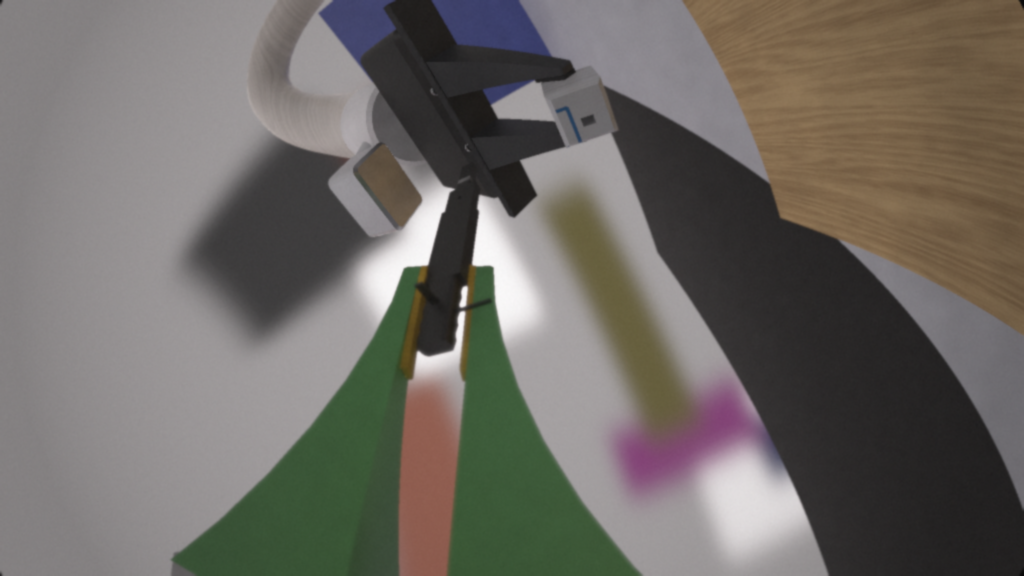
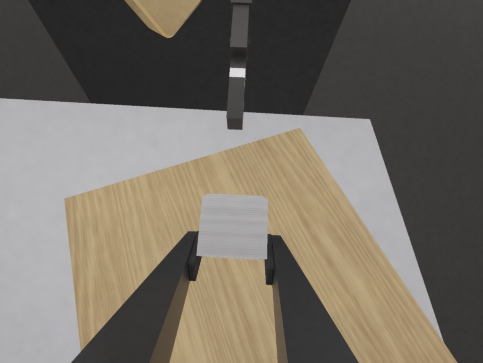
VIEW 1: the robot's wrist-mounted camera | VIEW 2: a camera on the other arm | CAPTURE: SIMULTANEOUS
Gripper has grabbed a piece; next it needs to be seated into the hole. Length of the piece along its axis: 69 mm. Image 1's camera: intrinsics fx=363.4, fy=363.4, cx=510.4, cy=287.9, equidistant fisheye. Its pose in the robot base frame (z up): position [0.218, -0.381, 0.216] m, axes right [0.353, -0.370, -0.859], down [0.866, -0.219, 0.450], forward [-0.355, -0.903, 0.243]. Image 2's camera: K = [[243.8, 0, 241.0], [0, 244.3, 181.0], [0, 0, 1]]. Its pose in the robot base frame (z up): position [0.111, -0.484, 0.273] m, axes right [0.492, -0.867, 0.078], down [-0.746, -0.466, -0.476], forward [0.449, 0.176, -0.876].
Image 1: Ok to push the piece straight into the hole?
Not yet. Shift the piece 39.0 mm right and 12.2 mm to the near side. Then guide it straight in.

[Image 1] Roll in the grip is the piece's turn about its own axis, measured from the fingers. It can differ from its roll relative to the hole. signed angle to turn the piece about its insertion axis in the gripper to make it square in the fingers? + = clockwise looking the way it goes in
+26°

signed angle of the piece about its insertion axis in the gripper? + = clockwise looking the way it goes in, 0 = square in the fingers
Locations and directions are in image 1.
-26°
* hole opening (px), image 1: (588, 120)
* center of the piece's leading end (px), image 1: (469, 167)
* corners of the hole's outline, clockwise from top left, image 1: (580, 118), (593, 114), (596, 122), (583, 127)
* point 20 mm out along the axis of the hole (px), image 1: (600, 146)
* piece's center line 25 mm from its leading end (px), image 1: (460, 211)
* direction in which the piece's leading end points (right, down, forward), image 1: [0.01, -0.73, 0.68]
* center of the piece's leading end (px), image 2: (234, 124)
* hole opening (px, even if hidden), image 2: (243, 201)
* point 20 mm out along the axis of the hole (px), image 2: (245, 148)
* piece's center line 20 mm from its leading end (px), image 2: (239, 43)
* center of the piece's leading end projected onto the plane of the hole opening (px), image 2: (233, 148)
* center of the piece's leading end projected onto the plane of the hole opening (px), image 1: (471, 160)

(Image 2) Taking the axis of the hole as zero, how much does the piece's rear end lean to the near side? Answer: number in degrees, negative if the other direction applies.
0
